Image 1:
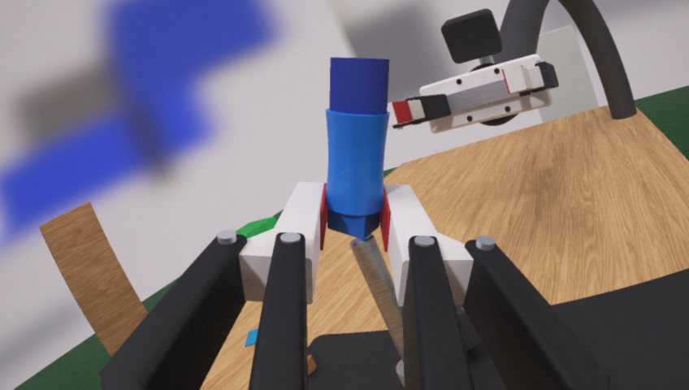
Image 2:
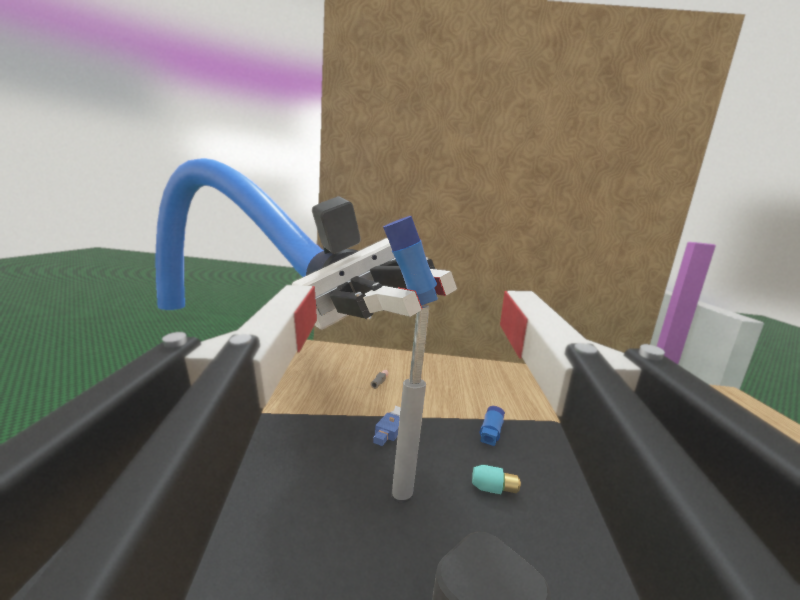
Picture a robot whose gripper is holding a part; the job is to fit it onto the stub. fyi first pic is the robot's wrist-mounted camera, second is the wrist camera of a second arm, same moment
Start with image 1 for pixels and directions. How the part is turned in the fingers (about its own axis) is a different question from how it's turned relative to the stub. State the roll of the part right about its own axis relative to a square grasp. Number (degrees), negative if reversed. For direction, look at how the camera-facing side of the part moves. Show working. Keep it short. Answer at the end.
Across its bottom, its midline runs from (335, 222) to (372, 233)
Square in the fingers, that would run from (332, 227) to (374, 228)
So it's rolled about 31° left
Answer: -31
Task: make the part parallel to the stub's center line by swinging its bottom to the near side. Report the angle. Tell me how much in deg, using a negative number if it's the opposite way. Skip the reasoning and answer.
13
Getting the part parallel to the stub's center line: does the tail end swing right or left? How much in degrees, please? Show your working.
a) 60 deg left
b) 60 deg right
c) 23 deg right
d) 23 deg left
Bottom at (353, 227)
50 mm back along its center line: (358, 74)
If it were straight, that would be at (292, 88)
The difference has a component of 63.9 px right
At about 3.26 px/mm, that's 63.9 / 3.26 = 19.6 mm
Its tail end leans asin(19.6 / 50) = 23° that way, so its bottom points left
Answer: d
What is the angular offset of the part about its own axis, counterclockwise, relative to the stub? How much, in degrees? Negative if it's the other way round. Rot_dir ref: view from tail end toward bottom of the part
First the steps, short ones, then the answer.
Across its bottom, its midline runs from (335, 222) to (372, 233)
Matched to the stub, that would run from (332, 227) to (374, 228)
So it's rolled about 31° clockwise
Answer: -31
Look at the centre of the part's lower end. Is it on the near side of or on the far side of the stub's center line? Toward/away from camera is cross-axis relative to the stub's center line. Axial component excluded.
far side
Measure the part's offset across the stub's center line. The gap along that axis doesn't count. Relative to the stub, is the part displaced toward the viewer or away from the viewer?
Away from the viewer
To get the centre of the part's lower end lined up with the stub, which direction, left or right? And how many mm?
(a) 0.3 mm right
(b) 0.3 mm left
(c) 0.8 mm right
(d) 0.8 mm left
c
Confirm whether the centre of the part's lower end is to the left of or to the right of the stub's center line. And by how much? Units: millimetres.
left, 0.8 mm
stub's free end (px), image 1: (360, 238)
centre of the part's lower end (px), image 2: (427, 300)
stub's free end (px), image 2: (423, 305)
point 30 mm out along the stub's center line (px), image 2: (428, 260)
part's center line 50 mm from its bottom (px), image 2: (399, 228)
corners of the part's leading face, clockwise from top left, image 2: (416, 301), (436, 294), (437, 300), (417, 307)
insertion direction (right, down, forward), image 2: [-0.09, 0.96, 0.25]
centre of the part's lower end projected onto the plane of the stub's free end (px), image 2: (426, 306)
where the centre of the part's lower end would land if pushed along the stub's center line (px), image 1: (357, 237)
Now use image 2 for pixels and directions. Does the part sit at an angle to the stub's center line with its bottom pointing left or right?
right
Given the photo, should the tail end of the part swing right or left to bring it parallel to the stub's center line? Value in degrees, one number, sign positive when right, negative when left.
26
